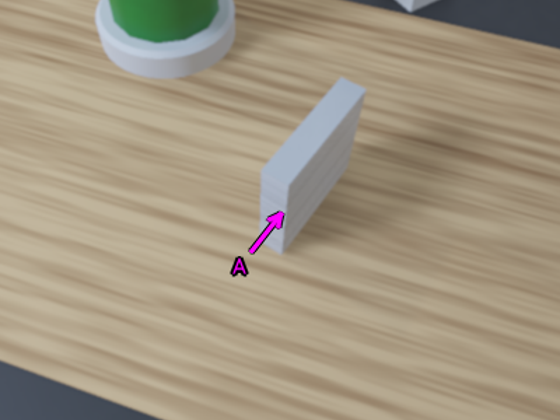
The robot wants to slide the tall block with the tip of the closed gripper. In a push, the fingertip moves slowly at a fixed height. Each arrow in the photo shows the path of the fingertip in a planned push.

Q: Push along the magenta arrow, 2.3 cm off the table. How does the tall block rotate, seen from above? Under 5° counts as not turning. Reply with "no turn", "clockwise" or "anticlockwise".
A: no turn
